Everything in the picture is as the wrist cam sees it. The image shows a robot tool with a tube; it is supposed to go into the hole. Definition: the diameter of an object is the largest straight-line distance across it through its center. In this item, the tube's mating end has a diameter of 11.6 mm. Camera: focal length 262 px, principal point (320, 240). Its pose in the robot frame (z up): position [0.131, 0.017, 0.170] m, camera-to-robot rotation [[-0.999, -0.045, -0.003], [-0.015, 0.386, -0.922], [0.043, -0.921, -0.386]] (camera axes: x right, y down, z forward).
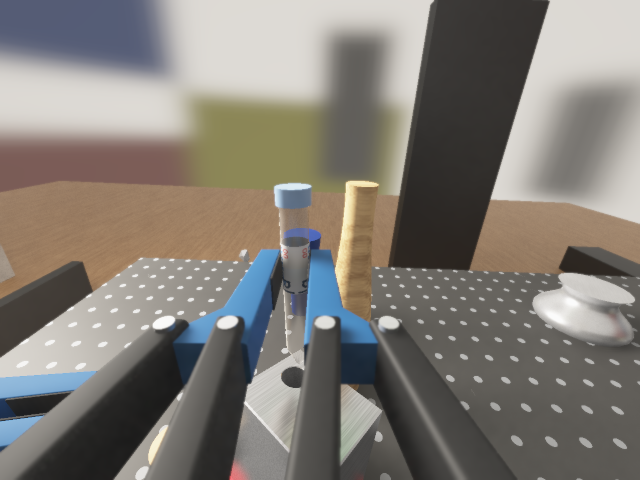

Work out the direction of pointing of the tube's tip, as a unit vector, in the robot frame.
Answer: [-0.04, 0.03, -1.00]

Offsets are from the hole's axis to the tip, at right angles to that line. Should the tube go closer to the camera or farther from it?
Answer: Farther

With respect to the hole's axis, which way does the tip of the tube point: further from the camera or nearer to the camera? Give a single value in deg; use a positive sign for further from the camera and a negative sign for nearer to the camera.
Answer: 6.9

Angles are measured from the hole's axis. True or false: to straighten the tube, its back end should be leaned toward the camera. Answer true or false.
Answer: false

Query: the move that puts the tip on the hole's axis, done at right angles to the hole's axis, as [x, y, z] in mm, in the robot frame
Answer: [0.8, -1.9, -0.2]

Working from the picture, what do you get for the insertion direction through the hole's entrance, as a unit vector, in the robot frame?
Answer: [0.12, 0.14, -0.98]

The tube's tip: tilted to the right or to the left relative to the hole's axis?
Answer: Right

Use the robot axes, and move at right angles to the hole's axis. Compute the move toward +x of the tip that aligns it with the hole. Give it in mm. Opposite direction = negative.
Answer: 0.8
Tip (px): (299, 361)
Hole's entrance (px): (295, 376)
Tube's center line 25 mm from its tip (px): (297, 320)
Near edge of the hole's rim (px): (293, 387)
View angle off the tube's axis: 44.1°
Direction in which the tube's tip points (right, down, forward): [0.00, 0.93, 0.36]
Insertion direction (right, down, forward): [-0.16, 0.95, 0.25]
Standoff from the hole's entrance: 10.9 mm
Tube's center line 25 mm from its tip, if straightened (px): (306, 317)
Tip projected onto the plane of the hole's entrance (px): (296, 379)
